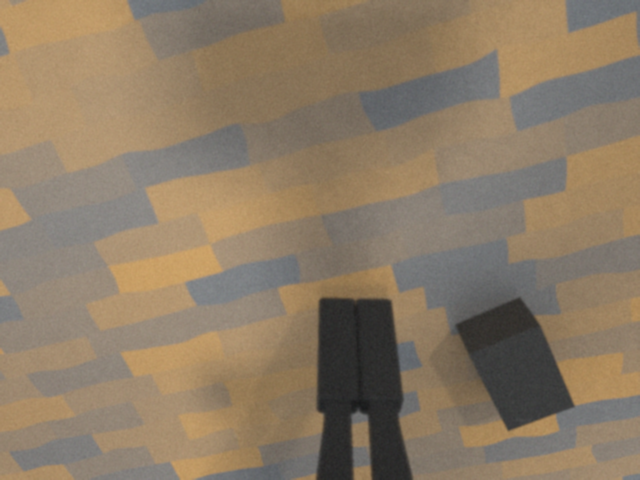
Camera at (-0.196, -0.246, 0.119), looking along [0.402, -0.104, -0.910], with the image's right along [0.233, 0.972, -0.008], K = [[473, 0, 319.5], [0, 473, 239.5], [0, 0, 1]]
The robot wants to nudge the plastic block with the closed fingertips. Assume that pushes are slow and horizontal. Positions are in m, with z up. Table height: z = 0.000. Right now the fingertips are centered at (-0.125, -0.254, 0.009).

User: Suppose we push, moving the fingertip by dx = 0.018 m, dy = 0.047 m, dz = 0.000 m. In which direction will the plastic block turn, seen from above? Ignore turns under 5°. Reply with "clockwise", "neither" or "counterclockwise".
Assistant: clockwise

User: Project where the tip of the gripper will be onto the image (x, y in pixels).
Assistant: (532, 326)

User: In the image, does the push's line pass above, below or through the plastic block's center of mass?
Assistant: Above it
